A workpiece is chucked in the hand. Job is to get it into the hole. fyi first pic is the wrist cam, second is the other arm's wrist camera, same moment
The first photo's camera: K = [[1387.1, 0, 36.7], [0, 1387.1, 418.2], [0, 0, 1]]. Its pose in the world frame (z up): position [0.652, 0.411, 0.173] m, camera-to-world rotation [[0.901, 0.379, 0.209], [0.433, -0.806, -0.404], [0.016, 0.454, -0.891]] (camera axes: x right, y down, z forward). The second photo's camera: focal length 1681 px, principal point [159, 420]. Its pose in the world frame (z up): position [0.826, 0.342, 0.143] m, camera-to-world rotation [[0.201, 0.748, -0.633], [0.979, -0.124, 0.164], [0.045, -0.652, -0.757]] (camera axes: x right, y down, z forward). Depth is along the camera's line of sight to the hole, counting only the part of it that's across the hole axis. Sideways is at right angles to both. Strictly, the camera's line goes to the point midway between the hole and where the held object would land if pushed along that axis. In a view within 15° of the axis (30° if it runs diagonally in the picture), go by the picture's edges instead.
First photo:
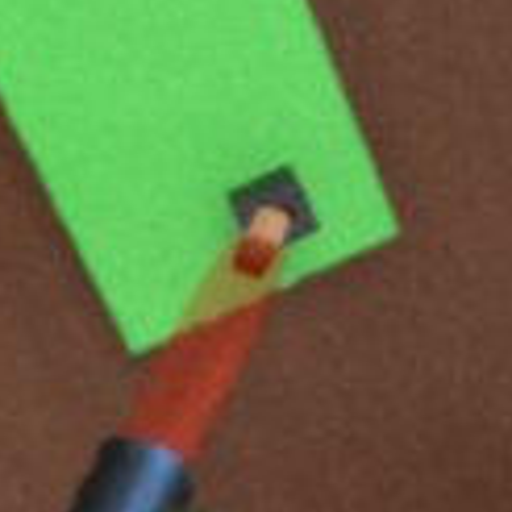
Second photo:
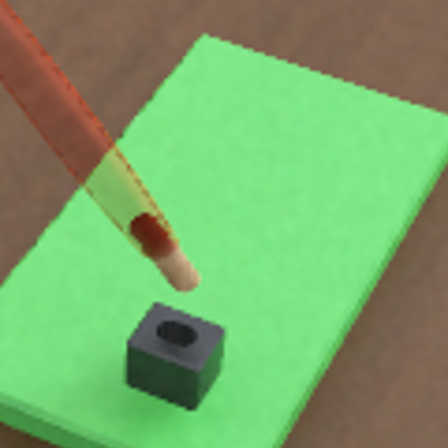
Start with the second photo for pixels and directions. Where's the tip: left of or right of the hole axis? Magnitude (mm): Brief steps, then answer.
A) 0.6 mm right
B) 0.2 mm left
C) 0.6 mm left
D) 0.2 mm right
Tip at [186, 282], hole at [176, 333]
Gap along the axis ≈ 5.3 mm
Pushed straight in, it lands at [183, 317]
Its miss has a component of 5.9 px right
Scale that way ≈ 9.21 px/mm
Offset = 5.9 / 9.21 = 0.6 mm
Answer: A

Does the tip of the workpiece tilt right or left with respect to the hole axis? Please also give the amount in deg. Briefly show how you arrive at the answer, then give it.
Tip at [186, 282]
30 mm back along its center line: [26, 71]
If it were straight, that would be at [205, 52]
The difference has a component of 179.4 px left
At about 10.53 px/mm, that's 179.4 / 10.53 = 17.0 mm
Its rear end leans asin(17.0 / 30) = 35° that way, so its tip points right
Answer: 35° right

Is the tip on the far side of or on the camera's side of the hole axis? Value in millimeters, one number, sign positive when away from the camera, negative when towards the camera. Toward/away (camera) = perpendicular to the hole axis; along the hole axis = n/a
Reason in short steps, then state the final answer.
The second photo: tip at [186, 282], hole at [176, 333]
The first photo: tip at [273, 218], hole at [277, 221]
Let g be the gap along the axis, d the offset away from the second photo's camera, and s the offset to the right in the second photo
s ≈ 0.6 mm
In the second photo it looks 5.5 mm out along the axis: 0.69 g + 0.72 d = 5.5
In the first photo it looks -0.5 mm out along the axis: 0.37 g - 0.88 d - 0.31 s = -0.5
Solving: g = 5.3 mm, d = 2.6 mm
Answer: +2.6

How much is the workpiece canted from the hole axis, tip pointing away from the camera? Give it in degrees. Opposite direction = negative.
-5

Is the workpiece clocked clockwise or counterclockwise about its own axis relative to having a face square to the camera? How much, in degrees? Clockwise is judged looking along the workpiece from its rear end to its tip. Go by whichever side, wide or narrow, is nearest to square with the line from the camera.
Hard to tell from this view: probably between 7° counterclockwise and 38° counterclockwise. I'd look again from closer, or from another side.
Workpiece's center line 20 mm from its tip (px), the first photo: [215, 333]
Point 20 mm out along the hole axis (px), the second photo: [187, 193]
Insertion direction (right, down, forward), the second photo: [-0.04, 0.65, 0.76]
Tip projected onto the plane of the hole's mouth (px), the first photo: [266, 204]
